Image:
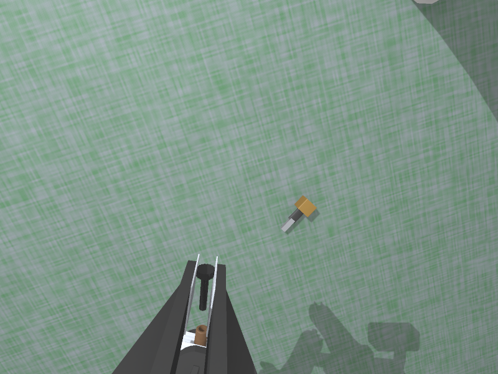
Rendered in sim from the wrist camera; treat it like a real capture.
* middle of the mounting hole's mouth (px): (202, 328)

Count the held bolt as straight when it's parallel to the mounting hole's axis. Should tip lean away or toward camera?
toward

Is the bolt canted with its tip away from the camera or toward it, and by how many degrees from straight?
Tip away from the camera, 3.9°
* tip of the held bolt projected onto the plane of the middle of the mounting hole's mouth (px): (199, 328)

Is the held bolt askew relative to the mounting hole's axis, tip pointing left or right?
right

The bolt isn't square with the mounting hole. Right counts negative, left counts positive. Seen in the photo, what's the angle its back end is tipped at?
3.8°
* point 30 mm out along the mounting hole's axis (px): (210, 278)

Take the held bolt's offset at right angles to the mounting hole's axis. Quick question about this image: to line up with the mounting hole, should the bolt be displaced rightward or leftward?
It should be displaced rightward.

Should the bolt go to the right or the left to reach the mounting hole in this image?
The right
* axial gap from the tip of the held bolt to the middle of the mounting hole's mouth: 12.2 mm
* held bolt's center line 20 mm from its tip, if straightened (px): (208, 274)
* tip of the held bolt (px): (202, 308)
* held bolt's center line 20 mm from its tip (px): (205, 275)
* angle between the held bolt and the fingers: 85.9°
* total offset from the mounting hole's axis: 1.5 mm
